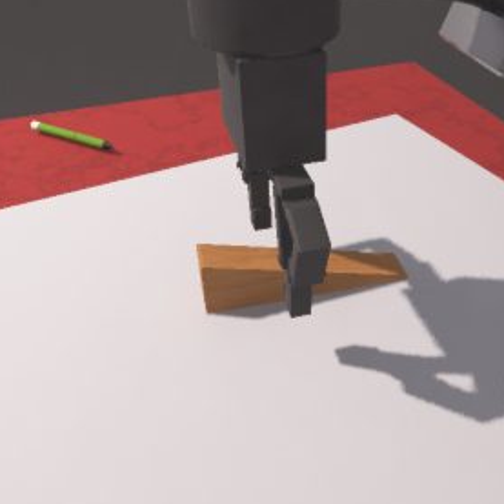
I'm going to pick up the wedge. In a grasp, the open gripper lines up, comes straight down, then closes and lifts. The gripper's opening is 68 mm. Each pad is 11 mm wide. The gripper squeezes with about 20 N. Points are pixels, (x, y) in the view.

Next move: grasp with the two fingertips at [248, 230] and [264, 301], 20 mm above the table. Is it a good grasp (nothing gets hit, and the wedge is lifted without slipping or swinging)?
Yes
